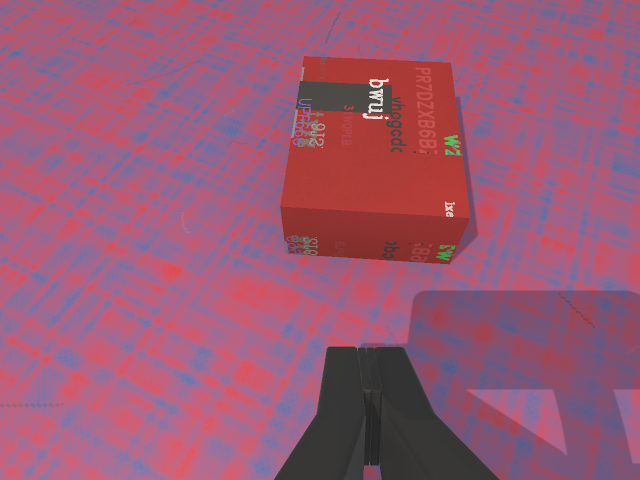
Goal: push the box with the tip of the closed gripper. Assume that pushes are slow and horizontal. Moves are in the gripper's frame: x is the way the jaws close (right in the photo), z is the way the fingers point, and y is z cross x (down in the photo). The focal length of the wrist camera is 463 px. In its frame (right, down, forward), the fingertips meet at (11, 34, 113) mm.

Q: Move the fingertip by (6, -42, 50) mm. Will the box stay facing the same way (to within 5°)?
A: Yes

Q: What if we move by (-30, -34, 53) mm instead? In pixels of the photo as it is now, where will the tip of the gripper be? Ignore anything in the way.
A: (265, 198)
